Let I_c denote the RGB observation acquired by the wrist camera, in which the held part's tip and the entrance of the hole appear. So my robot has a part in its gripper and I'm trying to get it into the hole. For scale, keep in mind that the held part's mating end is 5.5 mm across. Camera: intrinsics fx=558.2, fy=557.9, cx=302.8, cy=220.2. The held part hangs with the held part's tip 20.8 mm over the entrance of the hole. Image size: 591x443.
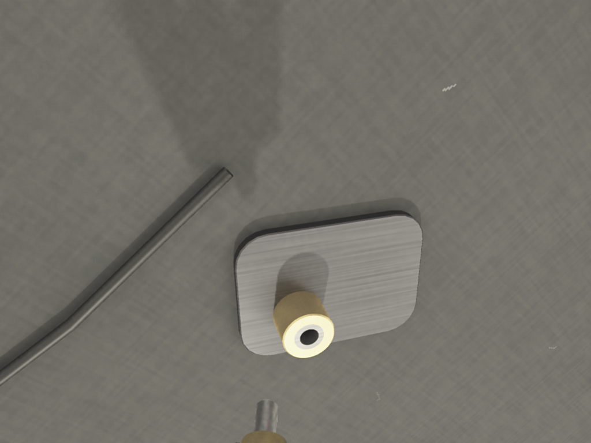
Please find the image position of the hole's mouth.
(309, 337)
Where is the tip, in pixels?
(267, 403)
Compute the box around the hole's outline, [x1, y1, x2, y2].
[299, 328, 318, 345]
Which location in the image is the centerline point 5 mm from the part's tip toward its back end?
(265, 421)
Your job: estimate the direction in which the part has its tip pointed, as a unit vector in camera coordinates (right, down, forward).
[0.01, -0.59, 0.81]
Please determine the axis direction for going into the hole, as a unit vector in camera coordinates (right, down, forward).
[-0.29, -0.45, 0.85]
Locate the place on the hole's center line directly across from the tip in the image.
(333, 387)
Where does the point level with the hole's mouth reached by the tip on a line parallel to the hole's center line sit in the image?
(250, 350)
